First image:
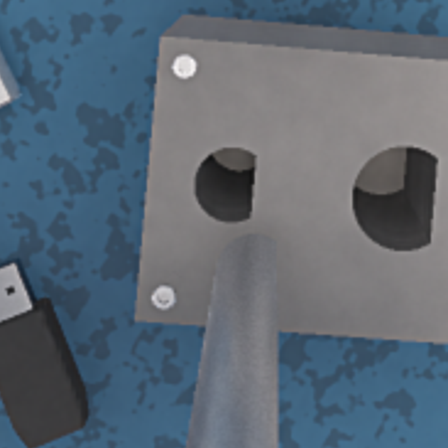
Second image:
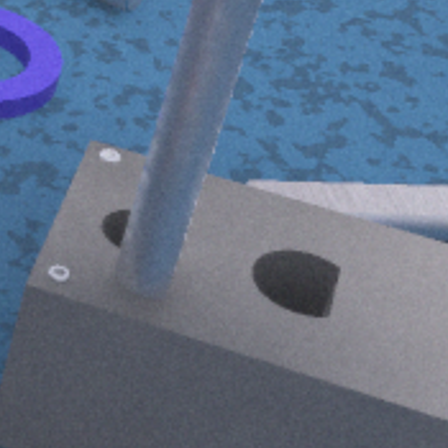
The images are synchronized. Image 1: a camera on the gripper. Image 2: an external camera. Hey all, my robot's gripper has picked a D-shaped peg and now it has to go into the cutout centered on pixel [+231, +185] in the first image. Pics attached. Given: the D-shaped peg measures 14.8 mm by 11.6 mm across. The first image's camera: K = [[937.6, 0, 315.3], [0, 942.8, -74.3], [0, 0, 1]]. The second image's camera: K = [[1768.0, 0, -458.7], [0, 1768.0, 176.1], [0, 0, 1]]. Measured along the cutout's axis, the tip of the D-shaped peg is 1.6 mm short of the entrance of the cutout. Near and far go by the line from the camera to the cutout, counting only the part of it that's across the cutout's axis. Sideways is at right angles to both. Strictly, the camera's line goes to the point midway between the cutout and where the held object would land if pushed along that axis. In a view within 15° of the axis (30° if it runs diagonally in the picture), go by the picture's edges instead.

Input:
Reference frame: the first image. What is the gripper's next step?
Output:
Move the D-shaped peg 6.2 mm left and 15.8 mm to the near side. Then slide it straight in.
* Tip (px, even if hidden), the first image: (253, 269)
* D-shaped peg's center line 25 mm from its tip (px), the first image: (249, 324)
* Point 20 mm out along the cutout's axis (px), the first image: (226, 215)
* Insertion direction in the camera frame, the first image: [-0.04, 0.00, 1.00]
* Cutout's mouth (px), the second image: (137, 231)
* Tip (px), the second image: (150, 277)
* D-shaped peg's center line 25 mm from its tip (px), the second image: (178, 185)
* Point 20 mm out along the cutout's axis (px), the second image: (158, 159)
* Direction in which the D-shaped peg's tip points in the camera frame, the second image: [-0.01, 0.78, 0.63]
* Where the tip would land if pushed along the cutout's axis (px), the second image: (148, 283)
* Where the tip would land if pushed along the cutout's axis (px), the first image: (253, 266)
